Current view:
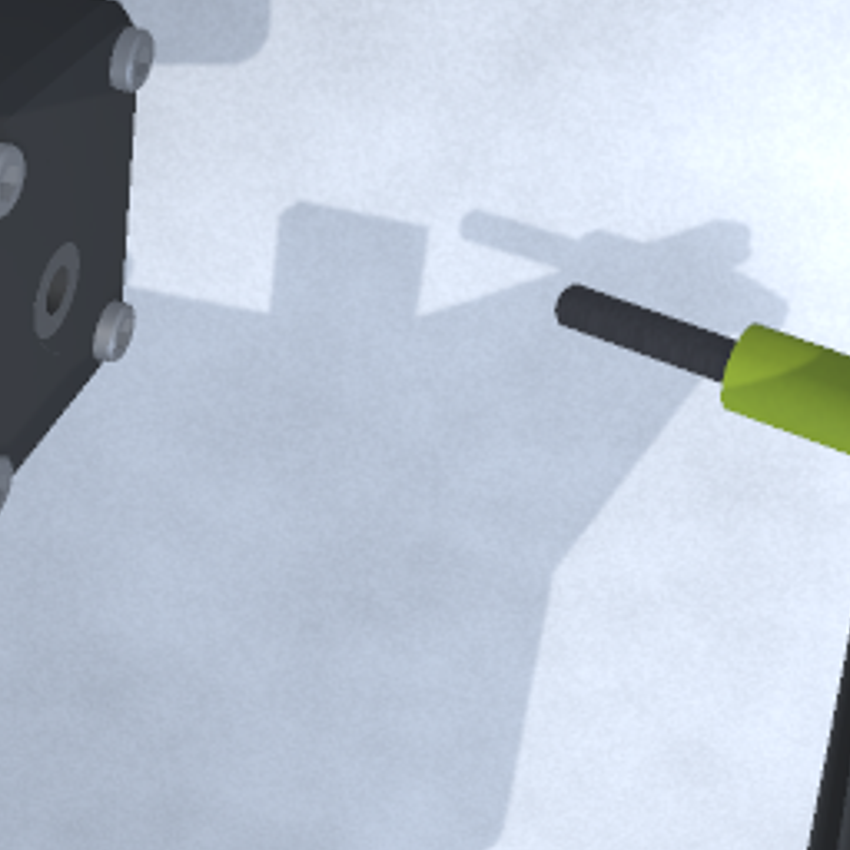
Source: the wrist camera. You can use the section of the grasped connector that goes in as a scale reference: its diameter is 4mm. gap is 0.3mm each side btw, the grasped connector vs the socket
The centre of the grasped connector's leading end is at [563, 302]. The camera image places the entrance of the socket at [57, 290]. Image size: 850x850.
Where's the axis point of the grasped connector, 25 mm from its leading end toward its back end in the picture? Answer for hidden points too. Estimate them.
[814, 392]
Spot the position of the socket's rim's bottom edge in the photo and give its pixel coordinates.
[50, 314]
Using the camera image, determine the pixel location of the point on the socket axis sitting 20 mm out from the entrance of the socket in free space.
[279, 333]
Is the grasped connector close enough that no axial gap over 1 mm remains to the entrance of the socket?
No
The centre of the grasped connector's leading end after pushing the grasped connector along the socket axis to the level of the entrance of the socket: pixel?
[61, 202]
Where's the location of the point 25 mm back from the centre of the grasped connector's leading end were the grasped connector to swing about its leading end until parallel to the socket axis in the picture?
[832, 355]
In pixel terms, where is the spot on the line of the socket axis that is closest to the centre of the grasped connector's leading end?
[547, 385]
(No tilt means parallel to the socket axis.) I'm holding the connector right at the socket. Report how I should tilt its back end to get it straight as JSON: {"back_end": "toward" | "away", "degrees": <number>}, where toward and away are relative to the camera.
{"back_end": "away", "degrees": 20}
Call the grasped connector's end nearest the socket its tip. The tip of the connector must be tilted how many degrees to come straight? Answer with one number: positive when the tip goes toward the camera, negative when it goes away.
+20°
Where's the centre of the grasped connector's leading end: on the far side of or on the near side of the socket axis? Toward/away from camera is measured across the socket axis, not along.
Near side
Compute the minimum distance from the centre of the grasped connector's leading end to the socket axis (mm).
9.0 mm
